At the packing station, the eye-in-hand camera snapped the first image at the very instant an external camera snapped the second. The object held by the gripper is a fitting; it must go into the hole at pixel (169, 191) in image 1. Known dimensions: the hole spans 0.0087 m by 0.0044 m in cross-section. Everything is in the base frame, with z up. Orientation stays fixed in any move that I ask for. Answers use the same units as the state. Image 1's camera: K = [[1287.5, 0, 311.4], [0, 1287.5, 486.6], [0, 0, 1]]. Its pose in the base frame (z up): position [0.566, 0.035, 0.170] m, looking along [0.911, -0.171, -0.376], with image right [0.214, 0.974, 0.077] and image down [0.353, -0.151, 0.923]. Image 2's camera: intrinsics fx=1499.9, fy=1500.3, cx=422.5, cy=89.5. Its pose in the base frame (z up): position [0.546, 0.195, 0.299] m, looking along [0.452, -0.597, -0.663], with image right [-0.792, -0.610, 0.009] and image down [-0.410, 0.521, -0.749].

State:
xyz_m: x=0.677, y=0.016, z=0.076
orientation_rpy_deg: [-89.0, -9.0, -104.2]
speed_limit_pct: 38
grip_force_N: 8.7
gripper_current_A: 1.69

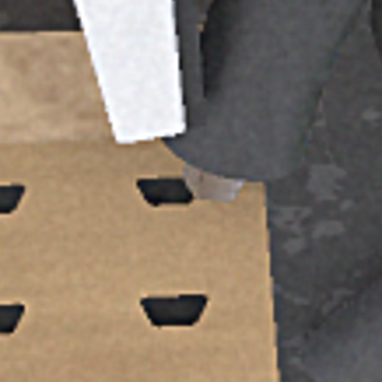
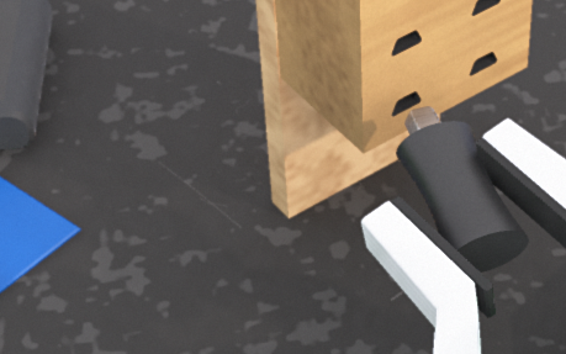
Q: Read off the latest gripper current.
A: 1.69 A
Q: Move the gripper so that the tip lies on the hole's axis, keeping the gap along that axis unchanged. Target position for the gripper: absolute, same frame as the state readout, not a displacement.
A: x=0.676, y=0.011, z=0.067
